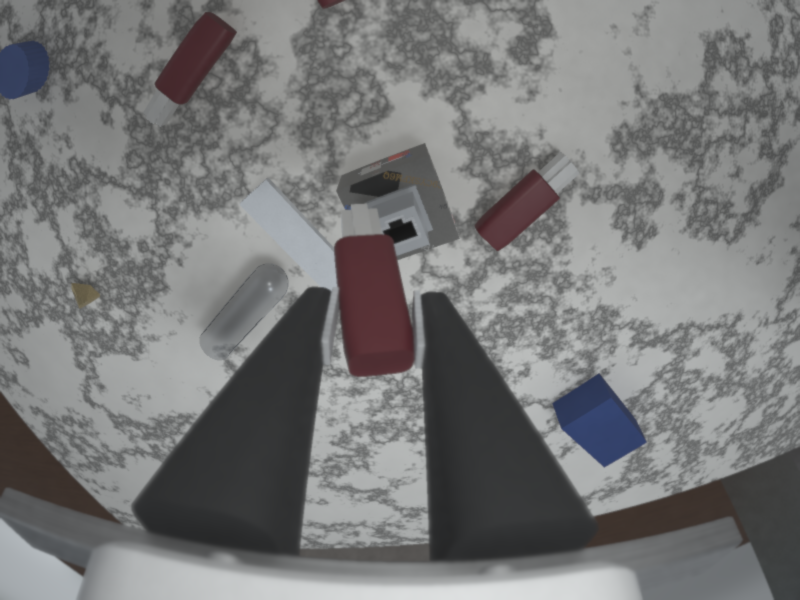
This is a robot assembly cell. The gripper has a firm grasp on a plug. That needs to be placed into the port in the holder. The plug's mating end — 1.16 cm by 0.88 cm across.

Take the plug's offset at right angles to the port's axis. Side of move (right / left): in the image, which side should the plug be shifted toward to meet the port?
Right

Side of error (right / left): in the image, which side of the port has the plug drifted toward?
Left

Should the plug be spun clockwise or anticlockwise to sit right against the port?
anticlockwise

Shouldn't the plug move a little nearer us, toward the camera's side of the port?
No

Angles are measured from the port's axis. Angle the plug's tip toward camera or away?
away

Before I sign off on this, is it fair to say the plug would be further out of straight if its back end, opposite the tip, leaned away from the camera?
Yes

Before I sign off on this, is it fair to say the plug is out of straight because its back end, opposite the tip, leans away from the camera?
Yes

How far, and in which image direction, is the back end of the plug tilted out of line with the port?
10° to the right
